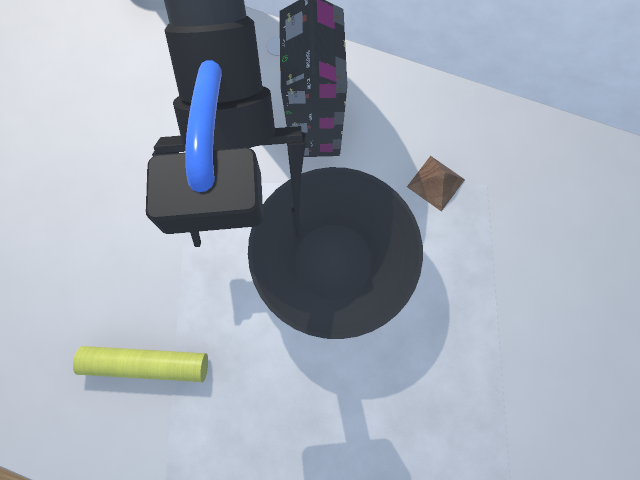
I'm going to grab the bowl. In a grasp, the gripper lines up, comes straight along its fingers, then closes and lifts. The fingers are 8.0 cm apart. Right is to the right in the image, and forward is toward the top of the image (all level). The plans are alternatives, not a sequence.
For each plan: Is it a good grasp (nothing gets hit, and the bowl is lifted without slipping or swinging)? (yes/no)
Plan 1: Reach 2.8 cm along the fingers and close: no
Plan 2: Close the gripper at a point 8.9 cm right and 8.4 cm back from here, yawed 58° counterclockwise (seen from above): no
